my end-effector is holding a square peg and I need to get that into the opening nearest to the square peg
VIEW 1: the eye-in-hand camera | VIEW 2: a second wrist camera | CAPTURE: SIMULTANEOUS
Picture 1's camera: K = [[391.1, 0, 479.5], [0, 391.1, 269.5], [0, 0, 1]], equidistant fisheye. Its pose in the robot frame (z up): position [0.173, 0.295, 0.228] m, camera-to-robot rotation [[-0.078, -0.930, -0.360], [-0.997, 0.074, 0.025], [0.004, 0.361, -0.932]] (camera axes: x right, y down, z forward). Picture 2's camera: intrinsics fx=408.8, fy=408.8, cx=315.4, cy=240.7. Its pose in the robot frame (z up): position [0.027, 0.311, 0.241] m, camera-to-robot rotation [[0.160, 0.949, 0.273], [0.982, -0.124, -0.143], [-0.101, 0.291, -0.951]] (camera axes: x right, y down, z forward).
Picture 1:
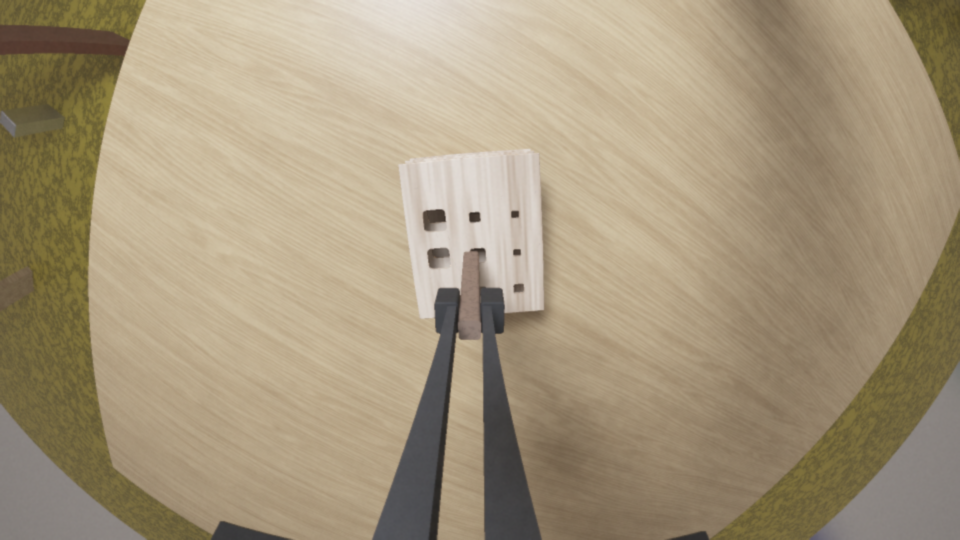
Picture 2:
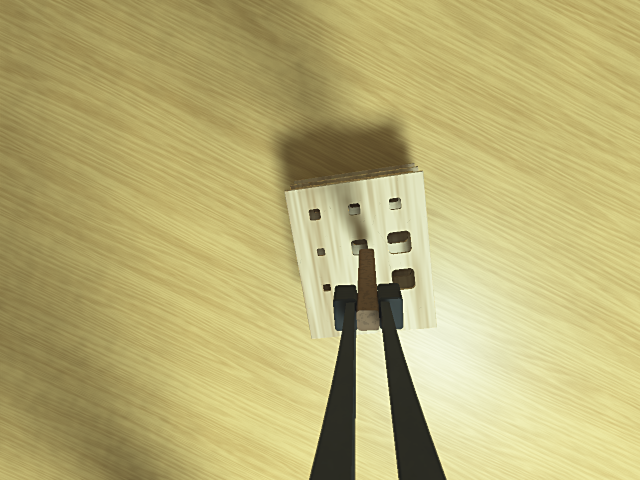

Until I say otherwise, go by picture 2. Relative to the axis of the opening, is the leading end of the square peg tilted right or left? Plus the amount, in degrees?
1 degree right

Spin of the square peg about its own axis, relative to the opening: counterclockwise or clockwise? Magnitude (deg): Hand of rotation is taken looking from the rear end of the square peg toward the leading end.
4 degrees clockwise

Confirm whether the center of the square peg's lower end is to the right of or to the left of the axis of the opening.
Right

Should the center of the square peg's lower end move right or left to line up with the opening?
Left

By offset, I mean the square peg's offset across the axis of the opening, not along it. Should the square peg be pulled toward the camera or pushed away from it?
pulled

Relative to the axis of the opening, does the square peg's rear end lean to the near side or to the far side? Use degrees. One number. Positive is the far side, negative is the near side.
-1
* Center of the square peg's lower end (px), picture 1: (471, 258)
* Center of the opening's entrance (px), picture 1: (477, 255)
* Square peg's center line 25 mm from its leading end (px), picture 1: (470, 276)
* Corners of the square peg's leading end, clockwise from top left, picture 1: (463, 251), (478, 251), (478, 265), (463, 265)
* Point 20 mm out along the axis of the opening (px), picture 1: (477, 268)
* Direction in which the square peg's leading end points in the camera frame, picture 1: [-0.01, -0.37, 0.93]
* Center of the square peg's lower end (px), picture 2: (366, 256)
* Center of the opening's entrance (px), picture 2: (359, 247)
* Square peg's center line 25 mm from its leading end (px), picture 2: (367, 271)
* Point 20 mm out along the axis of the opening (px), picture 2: (359, 258)
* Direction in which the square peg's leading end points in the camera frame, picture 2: [0.11, -0.28, 0.95]
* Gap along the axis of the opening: 10.3 mm
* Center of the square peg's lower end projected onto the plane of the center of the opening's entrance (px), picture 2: (366, 250)
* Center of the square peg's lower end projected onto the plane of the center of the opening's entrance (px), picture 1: (471, 252)
